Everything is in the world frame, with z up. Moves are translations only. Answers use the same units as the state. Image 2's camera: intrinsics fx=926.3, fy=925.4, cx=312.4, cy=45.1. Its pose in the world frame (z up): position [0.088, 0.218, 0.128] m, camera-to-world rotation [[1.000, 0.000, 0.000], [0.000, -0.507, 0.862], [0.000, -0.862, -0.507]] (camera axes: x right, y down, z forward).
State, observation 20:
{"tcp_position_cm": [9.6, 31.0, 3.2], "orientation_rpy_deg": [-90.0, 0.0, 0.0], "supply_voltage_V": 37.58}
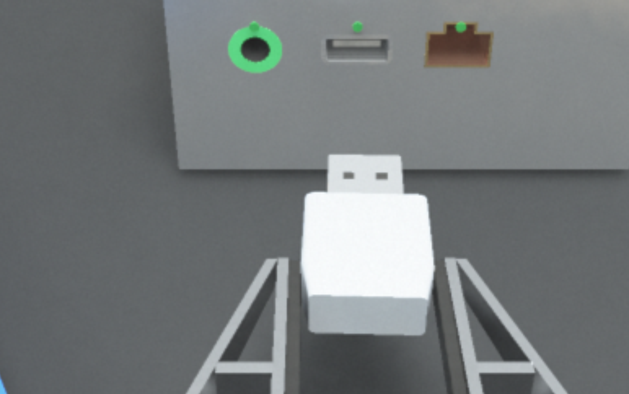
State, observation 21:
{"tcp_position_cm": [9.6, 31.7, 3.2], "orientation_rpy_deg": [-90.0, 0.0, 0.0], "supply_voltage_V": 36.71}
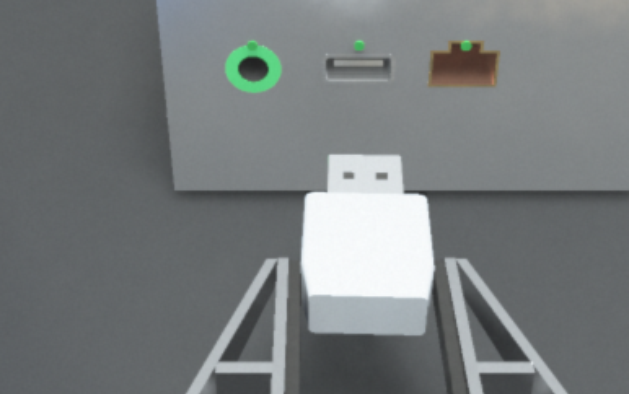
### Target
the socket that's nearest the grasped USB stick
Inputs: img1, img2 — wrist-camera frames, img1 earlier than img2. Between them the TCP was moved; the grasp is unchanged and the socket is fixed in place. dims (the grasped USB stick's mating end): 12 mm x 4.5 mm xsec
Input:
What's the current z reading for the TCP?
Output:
3.2
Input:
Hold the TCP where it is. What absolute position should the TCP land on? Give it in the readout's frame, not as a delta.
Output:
[9.6, 31.7, 3.2]
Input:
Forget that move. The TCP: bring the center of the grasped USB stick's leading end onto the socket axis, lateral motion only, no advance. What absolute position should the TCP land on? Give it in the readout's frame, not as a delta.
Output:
[9.6, 31.7, 3.2]
